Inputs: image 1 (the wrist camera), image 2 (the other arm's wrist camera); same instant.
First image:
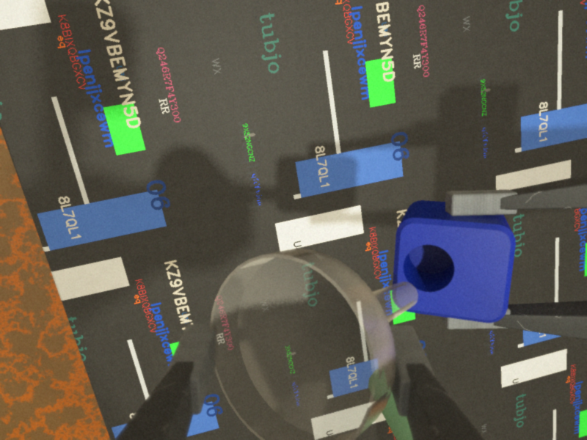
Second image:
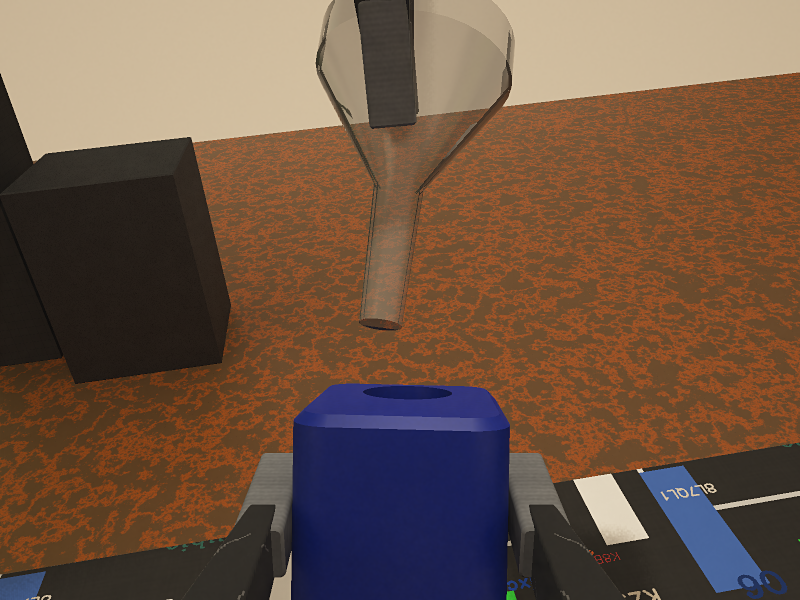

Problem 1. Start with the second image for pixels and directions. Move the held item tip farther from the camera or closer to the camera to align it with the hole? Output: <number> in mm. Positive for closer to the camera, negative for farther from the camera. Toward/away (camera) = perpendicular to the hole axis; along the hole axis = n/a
7
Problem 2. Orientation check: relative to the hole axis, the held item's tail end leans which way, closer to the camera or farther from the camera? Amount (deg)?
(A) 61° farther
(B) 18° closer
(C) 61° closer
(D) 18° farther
D
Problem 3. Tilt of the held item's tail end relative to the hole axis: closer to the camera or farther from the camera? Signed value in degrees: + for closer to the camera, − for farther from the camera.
-18
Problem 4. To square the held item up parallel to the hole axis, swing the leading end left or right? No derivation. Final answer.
Right
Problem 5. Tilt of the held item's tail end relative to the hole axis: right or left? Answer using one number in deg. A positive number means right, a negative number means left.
6
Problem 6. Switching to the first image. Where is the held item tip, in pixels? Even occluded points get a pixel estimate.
(405, 294)
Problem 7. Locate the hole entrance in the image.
(428, 268)
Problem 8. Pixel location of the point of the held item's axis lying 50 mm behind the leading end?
(331, 331)
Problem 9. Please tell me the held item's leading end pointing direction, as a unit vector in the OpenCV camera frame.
[0.59, -0.08, 0.81]
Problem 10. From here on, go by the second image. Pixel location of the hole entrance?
(407, 392)
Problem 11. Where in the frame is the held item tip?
(380, 324)
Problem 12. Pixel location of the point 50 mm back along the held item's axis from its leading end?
(407, 123)
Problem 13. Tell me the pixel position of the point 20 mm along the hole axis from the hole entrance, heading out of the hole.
(409, 295)
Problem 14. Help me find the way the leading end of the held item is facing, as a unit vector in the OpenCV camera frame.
[-0.12, 0.95, -0.28]
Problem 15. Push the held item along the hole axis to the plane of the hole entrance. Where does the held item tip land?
(379, 386)
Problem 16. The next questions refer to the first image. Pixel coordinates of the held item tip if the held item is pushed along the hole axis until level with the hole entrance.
(408, 282)
